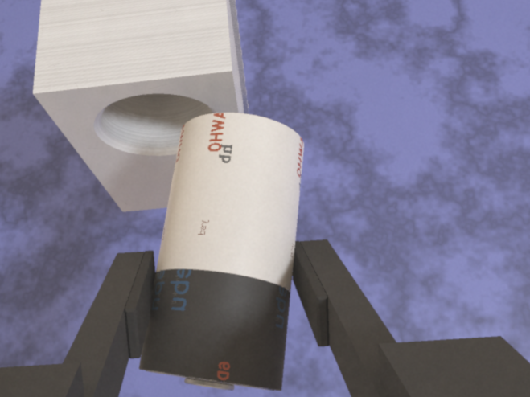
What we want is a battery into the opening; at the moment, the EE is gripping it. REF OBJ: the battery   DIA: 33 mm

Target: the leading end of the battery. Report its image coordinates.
x=242, y=140
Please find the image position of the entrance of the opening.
x=158, y=127
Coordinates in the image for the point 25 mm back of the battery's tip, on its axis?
x=229, y=230
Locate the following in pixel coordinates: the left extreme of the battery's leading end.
x=181, y=132
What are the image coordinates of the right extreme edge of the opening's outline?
x=214, y=124
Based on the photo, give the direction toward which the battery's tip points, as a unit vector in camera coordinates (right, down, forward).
[0.14, -0.92, 0.36]
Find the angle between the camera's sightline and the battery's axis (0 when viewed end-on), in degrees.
66
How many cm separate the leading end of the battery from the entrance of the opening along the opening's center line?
1.31 cm
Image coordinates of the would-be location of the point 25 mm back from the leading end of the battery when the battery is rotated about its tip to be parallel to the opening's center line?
x=249, y=228
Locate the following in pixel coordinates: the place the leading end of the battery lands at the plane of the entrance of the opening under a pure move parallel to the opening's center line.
x=238, y=98
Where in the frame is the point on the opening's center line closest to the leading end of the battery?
x=158, y=167
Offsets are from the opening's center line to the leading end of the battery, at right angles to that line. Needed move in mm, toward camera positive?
-14.5 mm
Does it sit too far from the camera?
No.
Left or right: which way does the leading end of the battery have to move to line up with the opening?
Left
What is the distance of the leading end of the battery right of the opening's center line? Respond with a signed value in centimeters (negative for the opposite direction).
2.35
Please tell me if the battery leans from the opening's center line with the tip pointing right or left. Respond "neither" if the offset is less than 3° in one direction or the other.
Right
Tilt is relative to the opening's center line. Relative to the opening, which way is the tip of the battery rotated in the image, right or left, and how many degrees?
Right, 11 degrees
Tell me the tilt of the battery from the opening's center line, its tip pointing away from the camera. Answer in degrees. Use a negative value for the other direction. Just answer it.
-4
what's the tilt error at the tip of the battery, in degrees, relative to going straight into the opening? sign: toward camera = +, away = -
+4°
